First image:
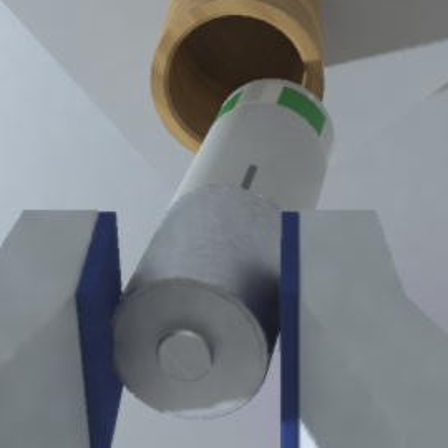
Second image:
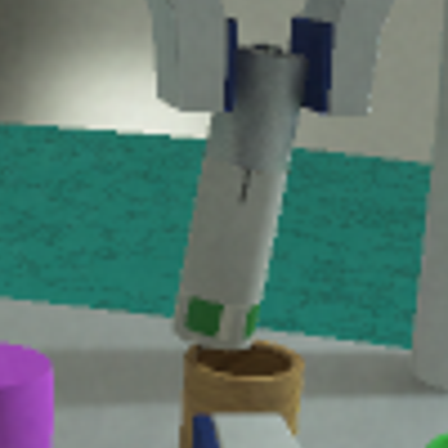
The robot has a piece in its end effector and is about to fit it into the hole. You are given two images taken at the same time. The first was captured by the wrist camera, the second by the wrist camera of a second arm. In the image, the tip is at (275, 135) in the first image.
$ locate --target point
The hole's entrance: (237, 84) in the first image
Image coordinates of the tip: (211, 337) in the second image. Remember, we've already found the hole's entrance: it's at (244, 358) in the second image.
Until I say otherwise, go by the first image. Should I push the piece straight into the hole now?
No. Swing the piece's tail end 7.7° to the right, pivoting on its tip. Shift the piece 6 mm to the left and 7 mm nearer to the camera. Then slide it straight in.
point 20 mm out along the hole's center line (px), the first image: (231, 132)
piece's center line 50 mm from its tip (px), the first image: (212, 287)
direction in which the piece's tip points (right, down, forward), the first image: [0.13, -0.47, 0.87]
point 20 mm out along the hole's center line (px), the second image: (250, 271)
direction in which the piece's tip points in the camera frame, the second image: [-0.14, 0.89, 0.43]
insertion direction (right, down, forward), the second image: [-0.01, 0.89, 0.46]
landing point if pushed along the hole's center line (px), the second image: (210, 347)
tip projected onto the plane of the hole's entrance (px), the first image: (275, 129)
